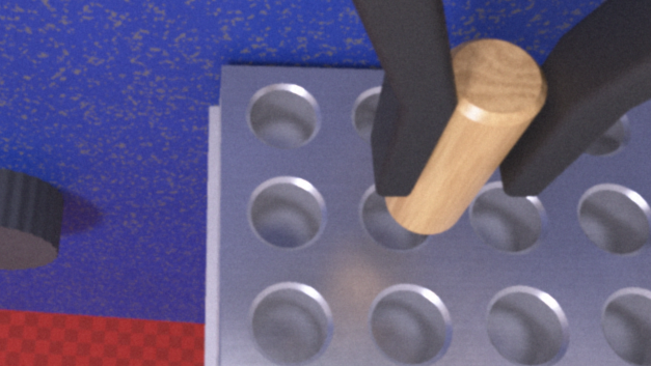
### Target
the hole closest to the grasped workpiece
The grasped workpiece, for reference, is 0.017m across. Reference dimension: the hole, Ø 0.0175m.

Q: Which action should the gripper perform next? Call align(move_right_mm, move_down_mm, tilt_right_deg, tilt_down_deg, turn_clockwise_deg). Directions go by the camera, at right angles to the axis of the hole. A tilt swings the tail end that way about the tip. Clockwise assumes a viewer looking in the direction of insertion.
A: align(-0.7, -3.7, 3, 0, 0)
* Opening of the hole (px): (398, 215)
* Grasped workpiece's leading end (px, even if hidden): (422, 201)
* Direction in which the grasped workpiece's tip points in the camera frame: [0.00, 0.41, 0.91]
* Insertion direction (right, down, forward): [-0.05, 0.41, 0.91]
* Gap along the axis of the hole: 16.4 mm
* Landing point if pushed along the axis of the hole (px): (402, 228)
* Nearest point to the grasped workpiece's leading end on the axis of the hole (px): (417, 186)
